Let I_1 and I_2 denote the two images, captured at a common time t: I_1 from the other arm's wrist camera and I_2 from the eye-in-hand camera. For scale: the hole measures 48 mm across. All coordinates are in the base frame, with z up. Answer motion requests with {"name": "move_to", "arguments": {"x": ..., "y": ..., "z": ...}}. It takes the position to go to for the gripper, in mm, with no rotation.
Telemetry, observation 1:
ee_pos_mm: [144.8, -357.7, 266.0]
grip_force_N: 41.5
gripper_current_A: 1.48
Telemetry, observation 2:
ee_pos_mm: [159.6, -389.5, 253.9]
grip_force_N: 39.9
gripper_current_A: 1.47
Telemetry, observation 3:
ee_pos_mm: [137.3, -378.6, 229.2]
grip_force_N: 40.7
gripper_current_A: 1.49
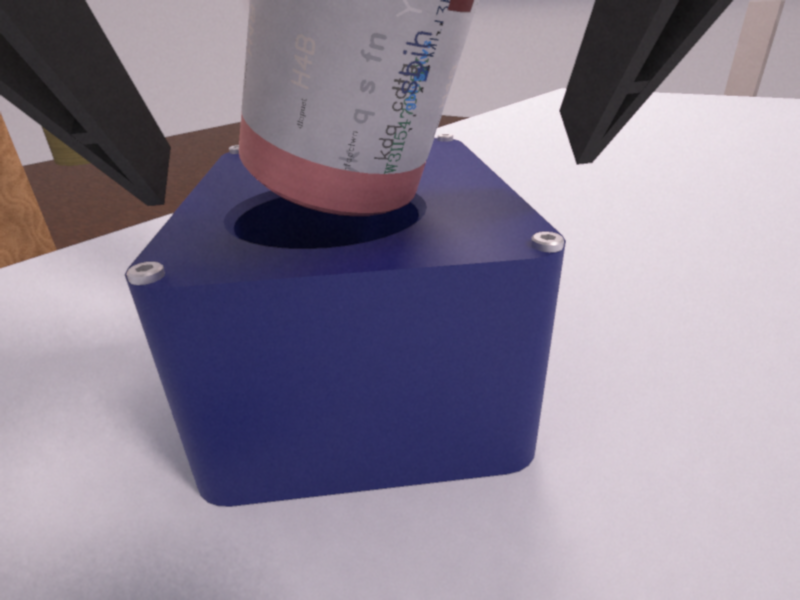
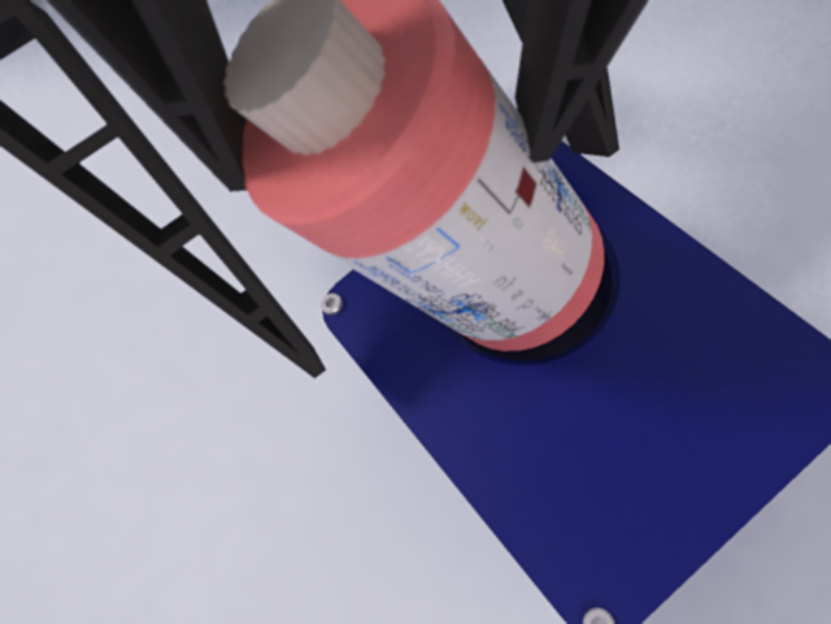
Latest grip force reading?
40.7 N
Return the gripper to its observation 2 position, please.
{"name": "move_to", "arguments": {"x": 159.6, "y": -389.5, "z": 253.9}}
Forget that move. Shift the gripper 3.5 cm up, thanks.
{"name": "move_to", "arguments": {"x": 137.3, "y": -378.6, "z": 264.2}}
